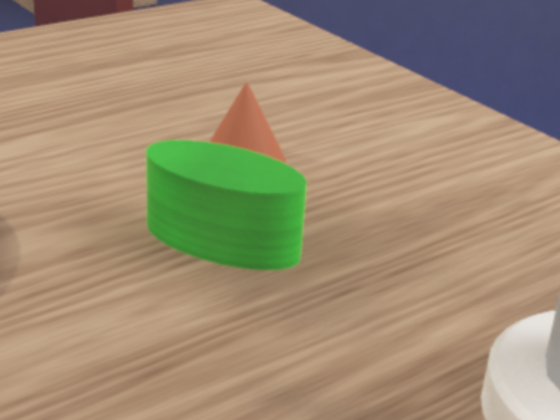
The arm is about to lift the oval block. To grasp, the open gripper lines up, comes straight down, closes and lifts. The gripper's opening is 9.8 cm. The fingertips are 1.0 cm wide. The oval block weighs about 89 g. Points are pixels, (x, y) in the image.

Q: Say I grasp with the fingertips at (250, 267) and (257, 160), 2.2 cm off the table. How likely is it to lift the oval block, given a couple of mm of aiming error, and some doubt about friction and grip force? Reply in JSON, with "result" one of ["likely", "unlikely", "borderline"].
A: {"result": "likely"}
